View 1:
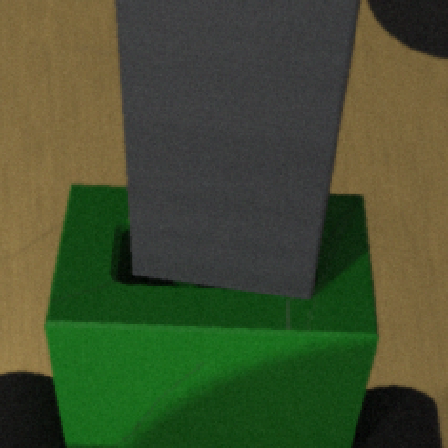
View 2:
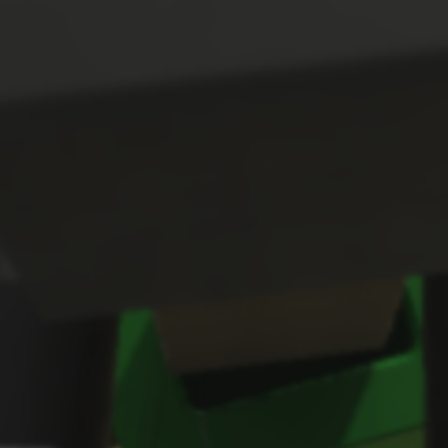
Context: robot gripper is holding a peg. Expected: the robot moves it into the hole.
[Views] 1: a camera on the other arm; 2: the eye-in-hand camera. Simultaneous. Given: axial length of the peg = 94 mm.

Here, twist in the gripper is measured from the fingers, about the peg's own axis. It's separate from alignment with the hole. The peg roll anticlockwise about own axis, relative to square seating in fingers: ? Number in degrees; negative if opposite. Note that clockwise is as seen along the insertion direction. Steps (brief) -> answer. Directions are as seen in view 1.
Across its tip, its midline runs from (139, 250) to (315, 275)
Square in the fingers, that would run from (143, 241) to (312, 285)
So it's rolled about 9° anticlockwise
Final answer: 9
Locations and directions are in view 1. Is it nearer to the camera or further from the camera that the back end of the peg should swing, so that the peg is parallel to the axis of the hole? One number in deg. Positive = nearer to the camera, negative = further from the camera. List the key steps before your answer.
If it were straight, the peg would be seen about 47° from end-on
It's seen about 47° from end-on
Its back end leans 47 - 47 = 0°
Final answer: 0
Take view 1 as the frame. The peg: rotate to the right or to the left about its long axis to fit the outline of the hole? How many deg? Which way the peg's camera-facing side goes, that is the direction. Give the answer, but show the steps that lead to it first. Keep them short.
Across its tip, its midline runs from (139, 250) to (315, 275)
Matched to the hole, that would run from (137, 259) to (316, 266)
So it's rolled about 8° to the left
Final answer: right, 8°
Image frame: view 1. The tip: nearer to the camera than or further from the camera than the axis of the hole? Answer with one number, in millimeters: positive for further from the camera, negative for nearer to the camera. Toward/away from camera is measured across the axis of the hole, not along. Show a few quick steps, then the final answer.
View 1: tip at (226, 262), hole at (214, 253)
View 2: tip at (272, 319), hole at (291, 332)
Let g be the gap along the axis, d the offset away from view 1's camera, and s the offset to the right in view 1
s ≈ 1.3 mm
In view 1 it looks -0.9 mm out along the axis: 0.74 g + 0.67 d - 0.01 s = -0.9
In view 2 it looks 1.0 mm out along the axis: 0.21 g - 0.92 d - 0.34 s = 1.0
Solving: g = 0.2 mm, d = -1.5 mm
Final answer: -1.5
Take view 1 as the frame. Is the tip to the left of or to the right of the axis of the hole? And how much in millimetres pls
right, 1.3 mm
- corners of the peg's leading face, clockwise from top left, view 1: (146, 227), (319, 251), (311, 300), (131, 274)
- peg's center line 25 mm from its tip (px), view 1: (238, 37)
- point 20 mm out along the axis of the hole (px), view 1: (221, 83)
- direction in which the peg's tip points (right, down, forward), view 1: [-0.02, 0.57, 0.82]
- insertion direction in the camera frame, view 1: [-0.02, 0.57, 0.82]
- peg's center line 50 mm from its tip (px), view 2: (278, 136)
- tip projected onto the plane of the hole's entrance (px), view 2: (272, 320)
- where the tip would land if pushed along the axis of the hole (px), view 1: (226, 264)
